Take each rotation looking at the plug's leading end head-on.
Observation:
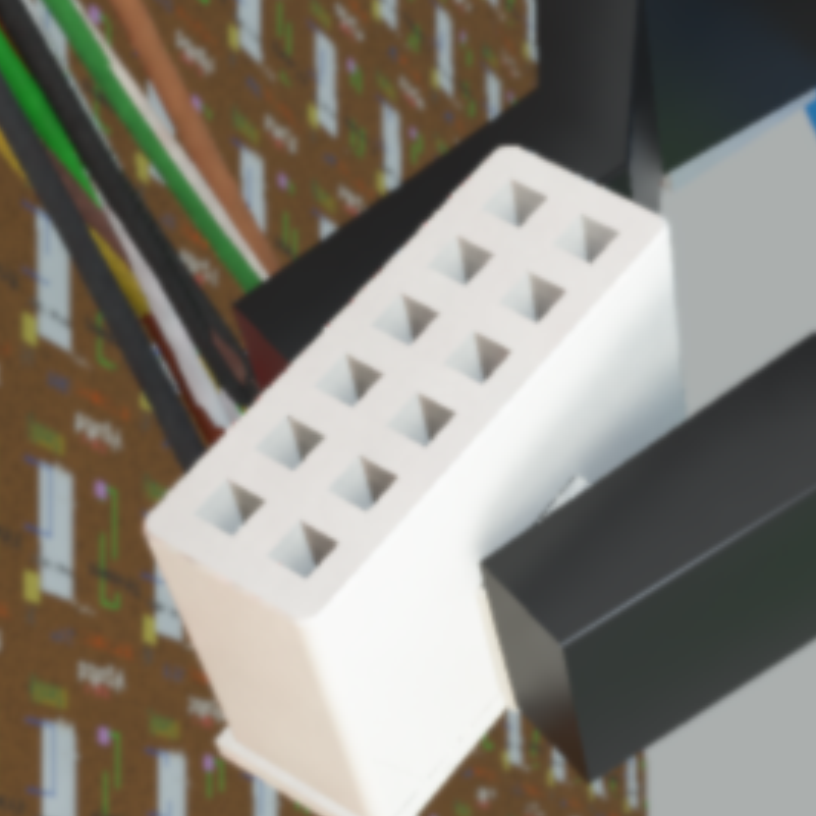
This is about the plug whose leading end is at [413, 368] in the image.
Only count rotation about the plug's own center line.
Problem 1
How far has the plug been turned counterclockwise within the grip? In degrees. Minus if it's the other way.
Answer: 16

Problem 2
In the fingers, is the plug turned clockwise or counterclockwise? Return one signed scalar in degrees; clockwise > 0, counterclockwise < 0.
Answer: -16
